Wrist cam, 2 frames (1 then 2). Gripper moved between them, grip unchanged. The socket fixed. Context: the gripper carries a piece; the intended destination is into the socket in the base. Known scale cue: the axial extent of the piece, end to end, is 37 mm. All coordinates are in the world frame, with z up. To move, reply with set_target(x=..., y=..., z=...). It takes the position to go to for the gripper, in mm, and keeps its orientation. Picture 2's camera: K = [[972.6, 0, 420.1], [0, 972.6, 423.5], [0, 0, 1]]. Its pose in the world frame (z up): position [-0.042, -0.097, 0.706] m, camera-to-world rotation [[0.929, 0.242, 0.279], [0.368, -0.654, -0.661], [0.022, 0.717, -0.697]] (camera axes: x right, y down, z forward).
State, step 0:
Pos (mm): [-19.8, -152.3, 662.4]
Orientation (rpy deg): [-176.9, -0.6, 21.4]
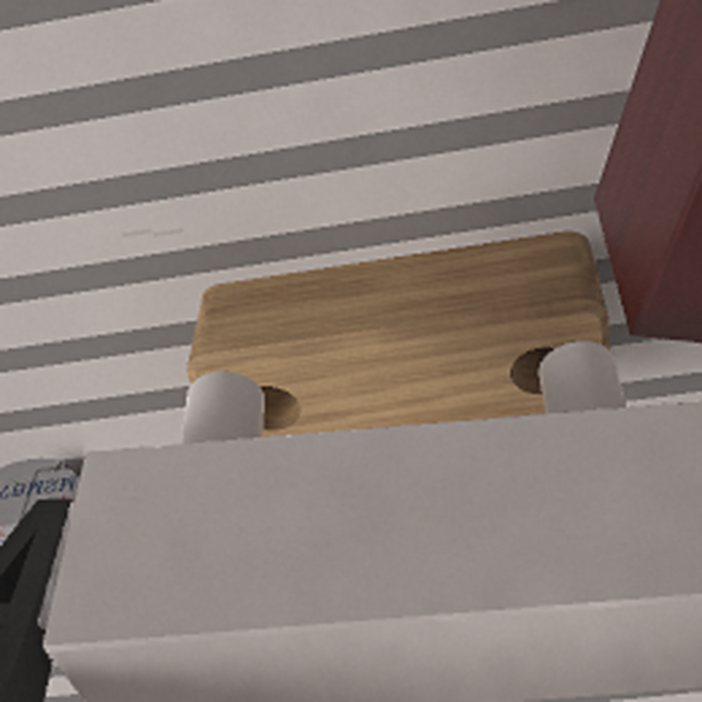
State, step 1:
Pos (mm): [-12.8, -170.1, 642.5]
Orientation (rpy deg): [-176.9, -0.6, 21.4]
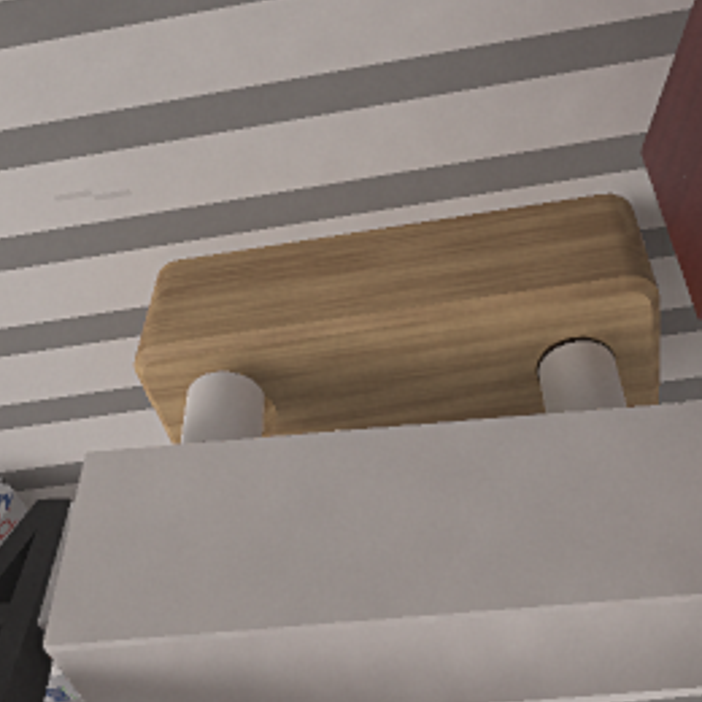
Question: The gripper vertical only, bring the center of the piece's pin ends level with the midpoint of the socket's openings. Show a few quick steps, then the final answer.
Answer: Now at [-12.8, -170.1, 642.5]
Move by [0.0, 0.0, -0.9]
x: -12.8 + 0.0 = -12.8
y: -170.1 + 0.0 = -170.1
z: 642.5 - 0.9 = 641.6
Final answer: set_target(x=-12.8, y=-170.1, z=641.6)
